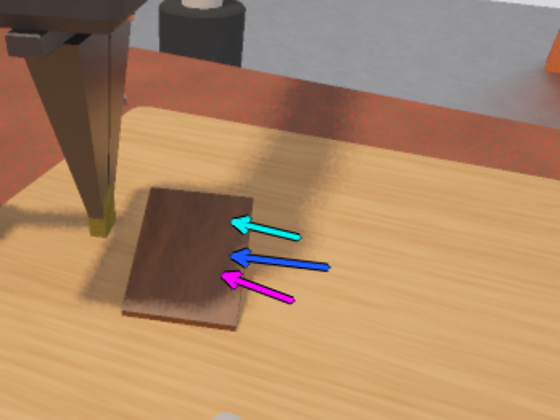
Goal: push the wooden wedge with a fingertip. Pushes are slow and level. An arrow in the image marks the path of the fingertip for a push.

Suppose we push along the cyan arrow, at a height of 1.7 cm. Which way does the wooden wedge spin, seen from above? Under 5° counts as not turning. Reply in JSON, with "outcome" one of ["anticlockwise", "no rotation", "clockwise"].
{"outcome": "anticlockwise"}
